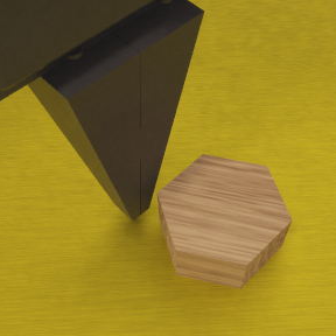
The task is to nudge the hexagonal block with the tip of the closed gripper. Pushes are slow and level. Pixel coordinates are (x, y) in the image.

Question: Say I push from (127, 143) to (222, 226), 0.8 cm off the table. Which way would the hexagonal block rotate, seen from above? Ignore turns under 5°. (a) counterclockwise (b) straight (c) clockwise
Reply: b
